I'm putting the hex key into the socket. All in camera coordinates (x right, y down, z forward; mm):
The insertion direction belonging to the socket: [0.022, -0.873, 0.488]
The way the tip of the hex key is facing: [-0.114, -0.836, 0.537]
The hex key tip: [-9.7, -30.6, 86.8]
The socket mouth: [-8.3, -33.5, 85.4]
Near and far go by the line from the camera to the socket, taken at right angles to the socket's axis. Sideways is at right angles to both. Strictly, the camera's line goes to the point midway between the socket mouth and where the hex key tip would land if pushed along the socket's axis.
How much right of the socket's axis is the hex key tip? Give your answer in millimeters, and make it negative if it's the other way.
-0.9

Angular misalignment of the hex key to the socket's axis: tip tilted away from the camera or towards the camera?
Away

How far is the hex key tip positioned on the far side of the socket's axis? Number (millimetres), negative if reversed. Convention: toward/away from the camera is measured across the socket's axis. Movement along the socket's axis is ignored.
2.8

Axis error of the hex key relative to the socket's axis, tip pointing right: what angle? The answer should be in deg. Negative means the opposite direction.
-7
